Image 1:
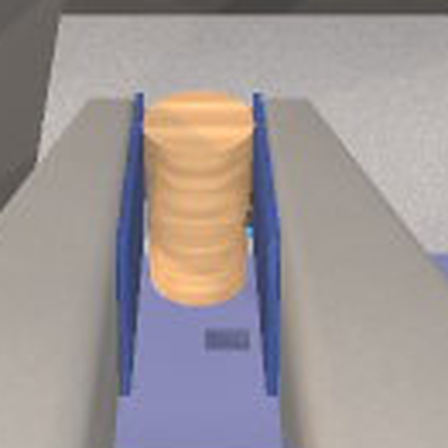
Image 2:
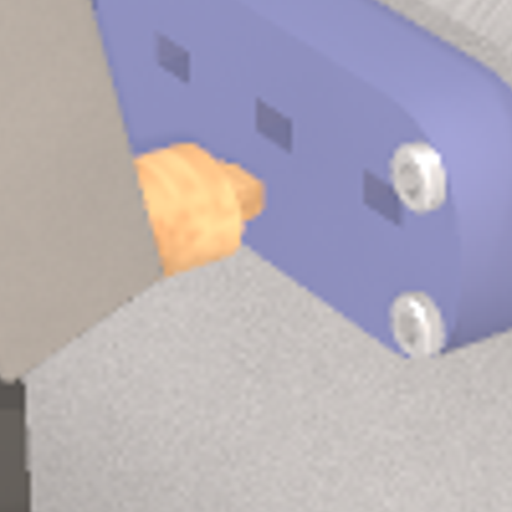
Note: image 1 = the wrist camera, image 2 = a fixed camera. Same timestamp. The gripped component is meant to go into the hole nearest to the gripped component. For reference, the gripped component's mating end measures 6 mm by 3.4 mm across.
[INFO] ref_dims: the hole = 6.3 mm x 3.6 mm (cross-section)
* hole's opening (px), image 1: [227, 339]
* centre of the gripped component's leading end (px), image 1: [198, 296]
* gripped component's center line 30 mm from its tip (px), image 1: [198, 143]
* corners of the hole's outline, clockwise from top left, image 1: [205, 328], [249, 328], [250, 350], [205, 350]
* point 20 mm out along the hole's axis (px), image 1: [230, 245]
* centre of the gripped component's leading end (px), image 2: [249, 185]
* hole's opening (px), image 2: [273, 125]
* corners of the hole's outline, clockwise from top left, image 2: [255, 96], [291, 120], [292, 154], [256, 130]
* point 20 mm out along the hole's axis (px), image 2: [94, 181]
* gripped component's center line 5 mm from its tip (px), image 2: [204, 200]
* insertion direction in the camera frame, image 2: [0.84, -0.31, 0.44]
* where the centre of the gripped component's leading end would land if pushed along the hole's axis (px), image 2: [298, 170]
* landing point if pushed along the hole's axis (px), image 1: [198, 321]
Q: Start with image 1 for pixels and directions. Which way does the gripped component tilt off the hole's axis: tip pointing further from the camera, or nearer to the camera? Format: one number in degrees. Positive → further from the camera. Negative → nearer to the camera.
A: 0
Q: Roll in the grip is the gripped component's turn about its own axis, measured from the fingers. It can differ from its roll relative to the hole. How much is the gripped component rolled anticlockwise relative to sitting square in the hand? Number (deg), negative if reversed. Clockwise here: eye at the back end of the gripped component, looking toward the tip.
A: 0
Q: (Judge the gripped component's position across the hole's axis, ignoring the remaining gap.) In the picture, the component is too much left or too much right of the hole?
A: Too much left
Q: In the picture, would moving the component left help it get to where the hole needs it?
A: No
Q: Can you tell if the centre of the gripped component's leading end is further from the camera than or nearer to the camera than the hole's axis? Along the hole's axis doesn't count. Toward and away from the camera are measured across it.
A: further
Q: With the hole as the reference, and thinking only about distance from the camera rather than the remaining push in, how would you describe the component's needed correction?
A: Closer to the camera
